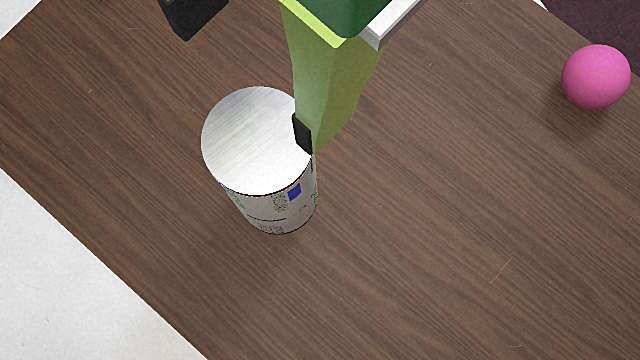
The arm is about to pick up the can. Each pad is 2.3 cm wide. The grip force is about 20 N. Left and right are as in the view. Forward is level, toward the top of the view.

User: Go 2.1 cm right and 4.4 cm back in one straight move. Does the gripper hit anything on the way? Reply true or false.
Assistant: false
